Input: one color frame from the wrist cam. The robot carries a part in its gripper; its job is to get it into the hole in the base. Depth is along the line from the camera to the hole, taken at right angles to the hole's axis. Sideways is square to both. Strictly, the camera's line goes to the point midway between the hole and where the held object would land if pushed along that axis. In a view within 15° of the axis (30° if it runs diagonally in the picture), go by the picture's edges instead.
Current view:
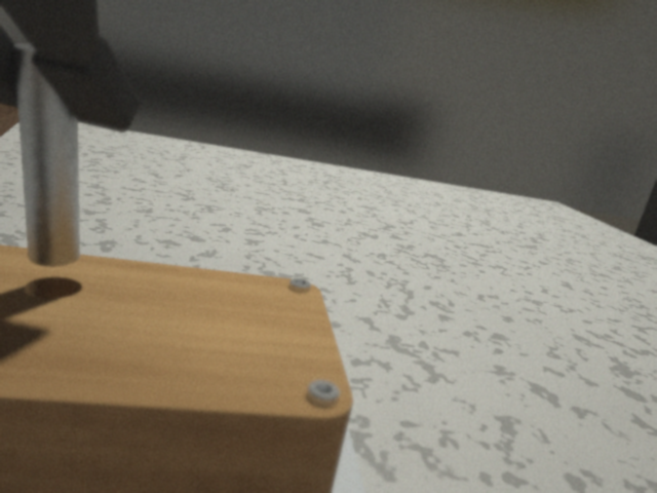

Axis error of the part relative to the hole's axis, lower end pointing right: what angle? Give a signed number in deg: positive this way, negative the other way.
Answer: 3
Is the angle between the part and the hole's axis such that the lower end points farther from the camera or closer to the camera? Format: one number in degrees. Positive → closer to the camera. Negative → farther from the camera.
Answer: -6
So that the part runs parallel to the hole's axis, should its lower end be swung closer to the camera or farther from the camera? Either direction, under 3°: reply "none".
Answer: closer
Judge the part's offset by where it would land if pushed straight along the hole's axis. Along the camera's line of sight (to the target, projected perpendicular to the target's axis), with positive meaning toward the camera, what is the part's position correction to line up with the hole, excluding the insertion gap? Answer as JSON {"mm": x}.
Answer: {"mm": -1.0}
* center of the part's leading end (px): (54, 255)
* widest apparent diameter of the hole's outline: 59 px
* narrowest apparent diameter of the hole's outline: 22 px
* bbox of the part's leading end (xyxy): [28, 245, 80, 266]
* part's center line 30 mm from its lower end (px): (48, 105)
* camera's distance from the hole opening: 11.8 cm
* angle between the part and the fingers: 46°
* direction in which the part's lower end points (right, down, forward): [-0.19, 0.89, 0.41]
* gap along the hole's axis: 7.5 mm
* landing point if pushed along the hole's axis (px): (54, 289)
